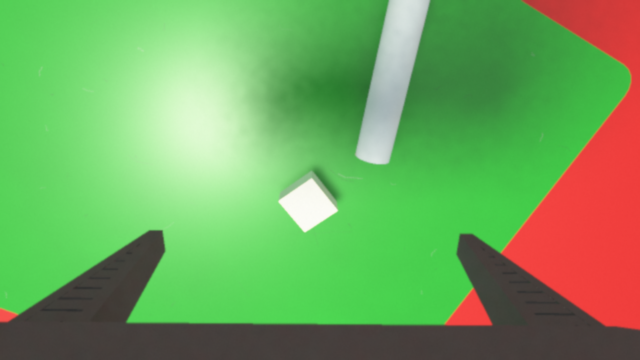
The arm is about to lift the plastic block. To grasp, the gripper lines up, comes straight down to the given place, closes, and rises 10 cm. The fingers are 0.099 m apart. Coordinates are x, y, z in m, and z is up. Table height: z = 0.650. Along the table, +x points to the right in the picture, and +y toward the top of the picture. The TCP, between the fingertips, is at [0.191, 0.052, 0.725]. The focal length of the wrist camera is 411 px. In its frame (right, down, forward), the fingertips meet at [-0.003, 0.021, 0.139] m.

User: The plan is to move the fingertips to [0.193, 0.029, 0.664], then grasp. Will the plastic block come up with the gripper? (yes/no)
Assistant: no
